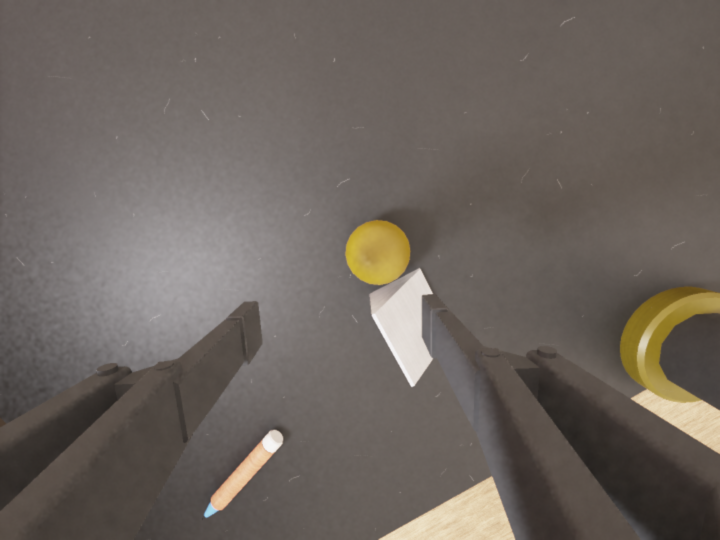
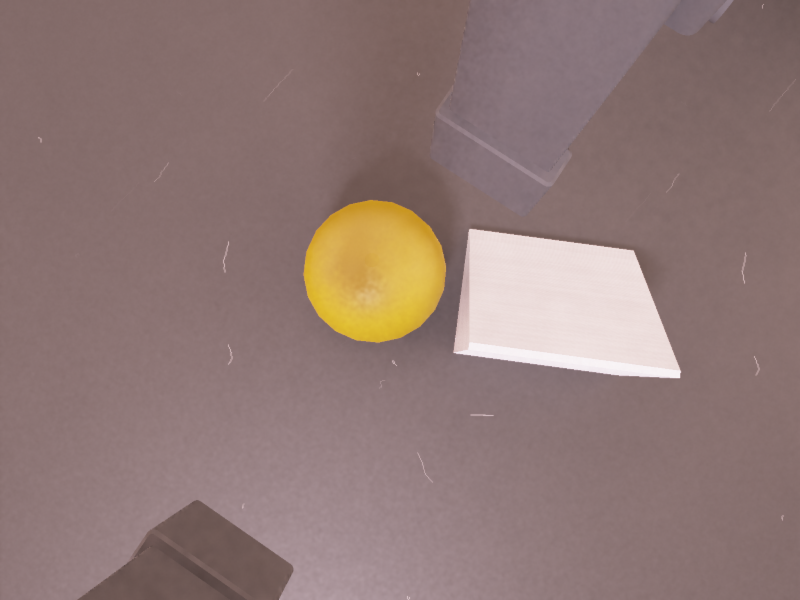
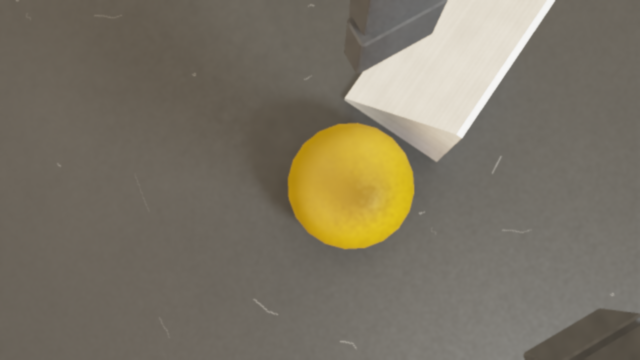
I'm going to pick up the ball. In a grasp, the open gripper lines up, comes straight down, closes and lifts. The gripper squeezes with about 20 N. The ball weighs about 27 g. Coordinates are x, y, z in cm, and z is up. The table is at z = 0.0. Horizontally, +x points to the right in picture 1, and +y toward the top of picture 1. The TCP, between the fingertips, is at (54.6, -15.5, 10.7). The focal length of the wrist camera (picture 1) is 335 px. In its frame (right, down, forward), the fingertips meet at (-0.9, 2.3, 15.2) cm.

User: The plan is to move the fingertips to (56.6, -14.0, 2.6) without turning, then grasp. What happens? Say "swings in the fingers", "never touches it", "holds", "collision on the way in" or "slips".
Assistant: holds

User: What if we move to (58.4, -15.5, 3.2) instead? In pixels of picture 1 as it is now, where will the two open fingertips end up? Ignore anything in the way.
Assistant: (348, 282) and (457, 278)

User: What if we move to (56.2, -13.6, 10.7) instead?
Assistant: (293, 281) and (458, 274)

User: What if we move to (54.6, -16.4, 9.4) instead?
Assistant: (269, 330) and (416, 324)

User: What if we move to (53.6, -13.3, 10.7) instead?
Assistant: (234, 275) and (399, 269)
